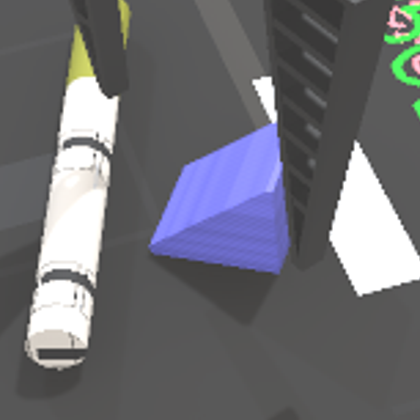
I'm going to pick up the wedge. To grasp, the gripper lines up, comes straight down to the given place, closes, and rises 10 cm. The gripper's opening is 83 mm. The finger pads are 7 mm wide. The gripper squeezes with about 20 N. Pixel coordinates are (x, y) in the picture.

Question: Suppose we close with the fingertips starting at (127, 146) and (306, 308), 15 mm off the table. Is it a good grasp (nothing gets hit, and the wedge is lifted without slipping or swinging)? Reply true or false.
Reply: false
